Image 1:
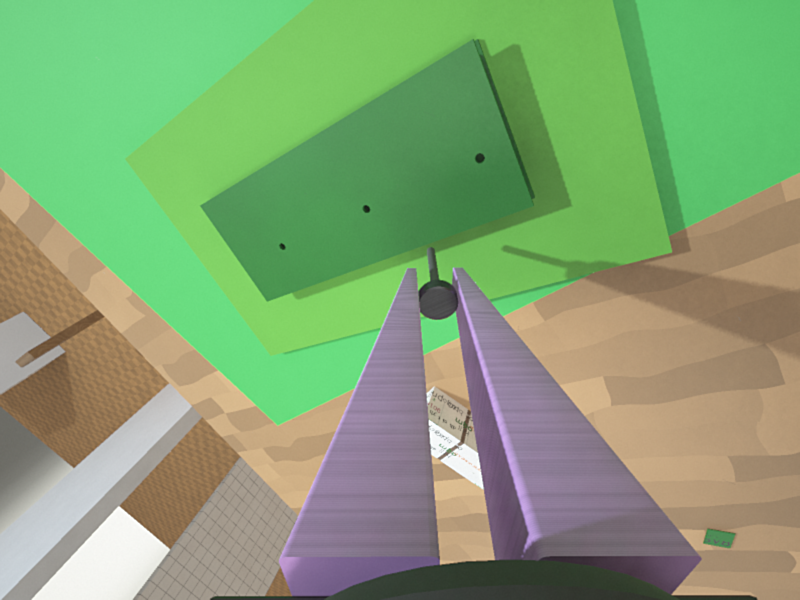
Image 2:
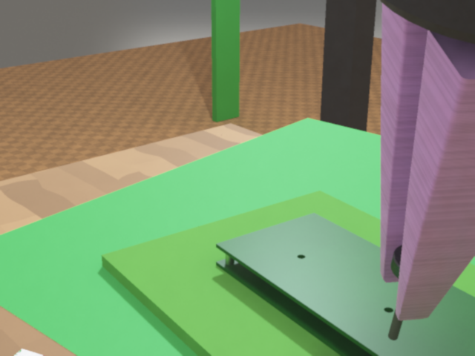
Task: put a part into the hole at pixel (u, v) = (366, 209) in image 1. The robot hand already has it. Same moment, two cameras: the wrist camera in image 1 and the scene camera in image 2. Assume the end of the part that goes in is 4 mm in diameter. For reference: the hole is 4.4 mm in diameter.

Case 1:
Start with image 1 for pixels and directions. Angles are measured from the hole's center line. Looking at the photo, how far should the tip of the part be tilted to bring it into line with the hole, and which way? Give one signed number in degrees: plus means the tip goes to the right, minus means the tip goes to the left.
18.1°
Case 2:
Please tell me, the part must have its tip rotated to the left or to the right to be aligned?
To the right.
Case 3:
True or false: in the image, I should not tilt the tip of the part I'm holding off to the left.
True
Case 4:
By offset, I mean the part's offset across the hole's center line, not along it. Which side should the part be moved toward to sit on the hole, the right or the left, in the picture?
left
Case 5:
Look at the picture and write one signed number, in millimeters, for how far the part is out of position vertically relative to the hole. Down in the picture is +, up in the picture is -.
+12.0 mm
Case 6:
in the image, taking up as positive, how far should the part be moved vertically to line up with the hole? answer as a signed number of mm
+12.0 mm
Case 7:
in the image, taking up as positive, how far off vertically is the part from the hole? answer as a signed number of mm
-12.0 mm
